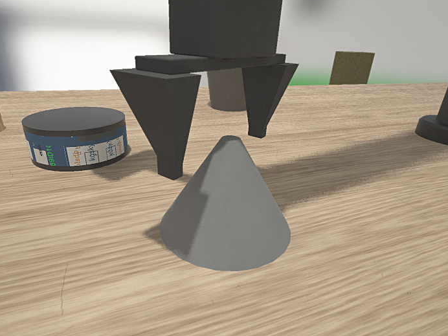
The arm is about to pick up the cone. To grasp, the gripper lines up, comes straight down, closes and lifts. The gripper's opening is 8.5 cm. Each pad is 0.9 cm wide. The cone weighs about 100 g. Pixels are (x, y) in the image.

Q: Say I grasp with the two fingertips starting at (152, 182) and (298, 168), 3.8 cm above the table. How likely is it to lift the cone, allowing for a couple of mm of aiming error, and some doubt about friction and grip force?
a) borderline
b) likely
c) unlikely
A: a
